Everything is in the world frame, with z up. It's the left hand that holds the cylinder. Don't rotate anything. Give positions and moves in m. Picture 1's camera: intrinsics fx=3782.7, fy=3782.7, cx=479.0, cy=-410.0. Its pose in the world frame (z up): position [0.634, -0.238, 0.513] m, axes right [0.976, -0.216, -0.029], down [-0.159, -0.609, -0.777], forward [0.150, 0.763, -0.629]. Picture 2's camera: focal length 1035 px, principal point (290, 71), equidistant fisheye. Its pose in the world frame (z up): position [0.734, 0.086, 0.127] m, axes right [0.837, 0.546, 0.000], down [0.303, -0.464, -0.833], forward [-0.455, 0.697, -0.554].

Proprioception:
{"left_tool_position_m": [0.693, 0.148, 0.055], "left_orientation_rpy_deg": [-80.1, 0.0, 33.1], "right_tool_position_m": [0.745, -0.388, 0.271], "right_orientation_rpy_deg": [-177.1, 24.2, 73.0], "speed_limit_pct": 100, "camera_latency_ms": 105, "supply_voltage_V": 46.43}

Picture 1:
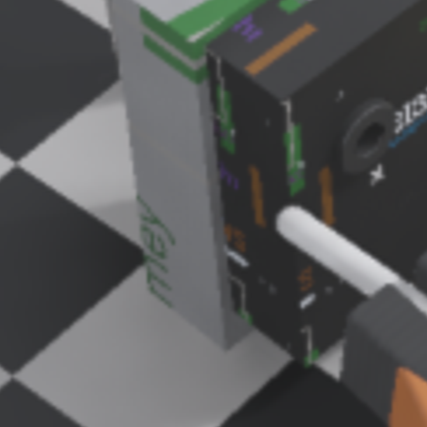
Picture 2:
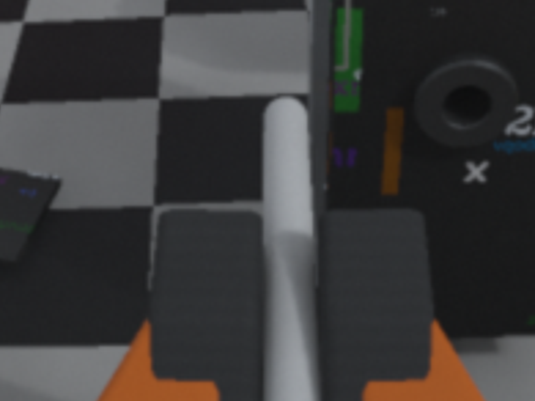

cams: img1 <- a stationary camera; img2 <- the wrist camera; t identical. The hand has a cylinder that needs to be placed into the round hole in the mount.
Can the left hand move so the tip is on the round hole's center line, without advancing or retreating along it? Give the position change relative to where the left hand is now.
[0.019, 0.012, -0.002]
